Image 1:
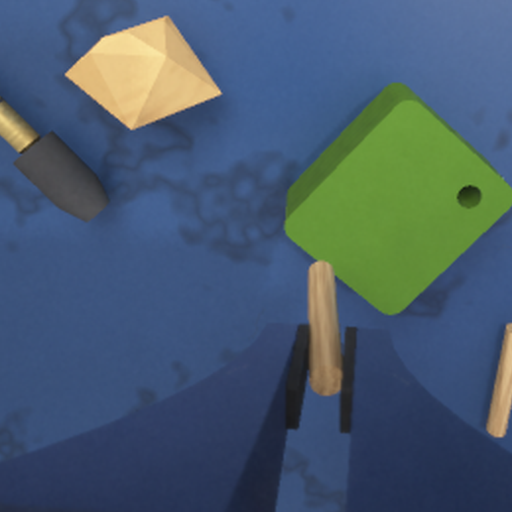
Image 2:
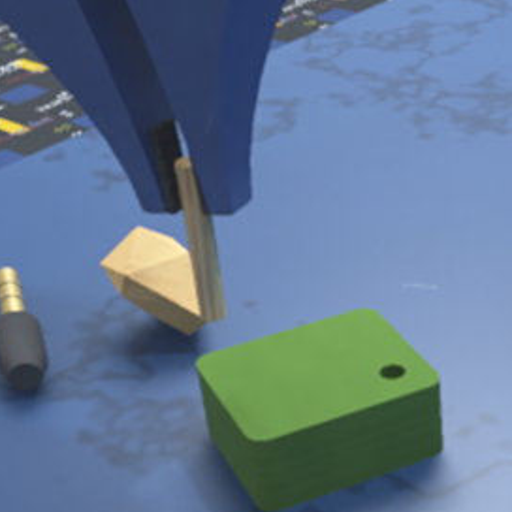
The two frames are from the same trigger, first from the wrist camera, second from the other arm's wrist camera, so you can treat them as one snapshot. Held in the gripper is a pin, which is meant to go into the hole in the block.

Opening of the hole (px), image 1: (469, 197)
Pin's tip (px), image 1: (321, 273)
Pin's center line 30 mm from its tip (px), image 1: (326, 363)
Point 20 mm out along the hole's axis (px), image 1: (495, 236)
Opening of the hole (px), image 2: (392, 371)
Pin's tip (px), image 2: (213, 315)
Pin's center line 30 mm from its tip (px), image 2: (192, 182)
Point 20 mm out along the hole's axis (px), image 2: (385, 291)
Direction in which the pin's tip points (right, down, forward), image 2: [0.02, 0.81, 0.58]
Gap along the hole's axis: 15 mm
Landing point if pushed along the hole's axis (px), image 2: (223, 373)
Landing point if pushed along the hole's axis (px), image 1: (319, 240)

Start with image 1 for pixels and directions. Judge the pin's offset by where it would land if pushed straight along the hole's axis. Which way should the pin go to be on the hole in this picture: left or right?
right

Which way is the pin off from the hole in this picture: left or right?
left

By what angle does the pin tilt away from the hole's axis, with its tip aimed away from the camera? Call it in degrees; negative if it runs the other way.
+2

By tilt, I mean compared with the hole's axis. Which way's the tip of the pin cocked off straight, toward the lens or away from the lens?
Away

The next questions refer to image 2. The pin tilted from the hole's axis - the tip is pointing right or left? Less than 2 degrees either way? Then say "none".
none

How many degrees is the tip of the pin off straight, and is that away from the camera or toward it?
2°, toward the camera

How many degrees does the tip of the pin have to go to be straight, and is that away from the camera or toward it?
2°, away from the camera

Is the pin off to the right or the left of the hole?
It's off to the left.
